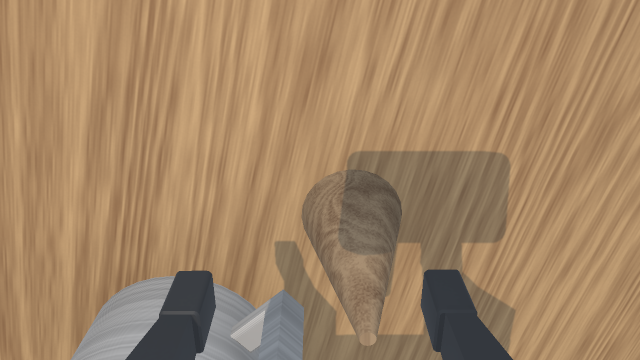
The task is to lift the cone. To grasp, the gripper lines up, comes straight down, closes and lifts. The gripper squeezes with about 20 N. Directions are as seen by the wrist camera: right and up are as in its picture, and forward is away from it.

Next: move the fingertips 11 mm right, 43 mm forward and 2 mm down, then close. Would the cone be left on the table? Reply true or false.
false
